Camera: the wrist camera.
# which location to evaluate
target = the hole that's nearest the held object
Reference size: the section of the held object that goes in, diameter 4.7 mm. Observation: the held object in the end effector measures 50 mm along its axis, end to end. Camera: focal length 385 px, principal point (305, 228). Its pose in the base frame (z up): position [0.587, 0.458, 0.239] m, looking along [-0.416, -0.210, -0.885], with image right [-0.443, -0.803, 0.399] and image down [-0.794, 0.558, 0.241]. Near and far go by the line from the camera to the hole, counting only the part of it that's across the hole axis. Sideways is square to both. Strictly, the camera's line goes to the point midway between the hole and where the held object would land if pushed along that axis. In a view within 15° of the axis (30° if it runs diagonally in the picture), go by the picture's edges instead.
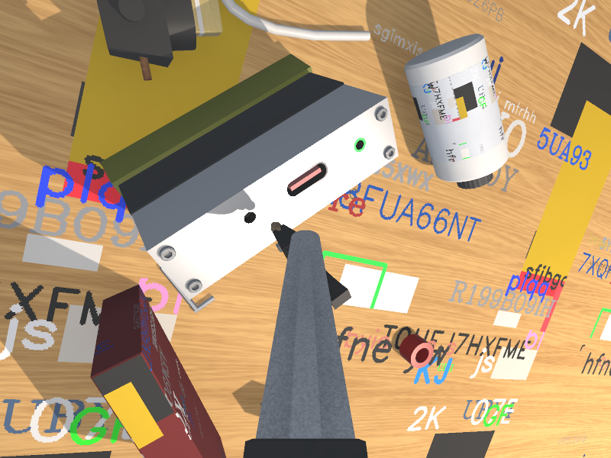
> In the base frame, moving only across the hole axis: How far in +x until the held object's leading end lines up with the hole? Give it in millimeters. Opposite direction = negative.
2.5
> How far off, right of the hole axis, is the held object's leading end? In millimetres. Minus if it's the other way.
5.2
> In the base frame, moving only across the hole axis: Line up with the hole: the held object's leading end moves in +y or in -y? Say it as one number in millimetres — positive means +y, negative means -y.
5.9
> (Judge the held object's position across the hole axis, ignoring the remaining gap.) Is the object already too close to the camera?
No
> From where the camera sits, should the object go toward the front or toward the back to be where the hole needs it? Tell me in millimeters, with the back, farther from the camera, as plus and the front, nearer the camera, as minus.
-3.8 mm
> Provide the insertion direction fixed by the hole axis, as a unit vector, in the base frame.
[0.28, 0.00, -0.96]
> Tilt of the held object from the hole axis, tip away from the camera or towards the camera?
towards
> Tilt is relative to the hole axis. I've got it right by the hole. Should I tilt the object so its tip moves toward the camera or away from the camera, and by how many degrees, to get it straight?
Tip away from the camera, 3°
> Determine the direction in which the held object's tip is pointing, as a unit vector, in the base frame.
[0.33, -0.02, -0.94]
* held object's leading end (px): (273, 224)
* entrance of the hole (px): (250, 217)
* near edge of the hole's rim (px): (246, 214)
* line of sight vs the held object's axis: 42°
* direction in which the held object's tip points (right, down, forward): [-0.51, -0.50, 0.70]
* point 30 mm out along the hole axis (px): (282, 252)
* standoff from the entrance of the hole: 10.1 mm
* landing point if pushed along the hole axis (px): (263, 214)
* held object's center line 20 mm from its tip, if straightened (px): (297, 248)
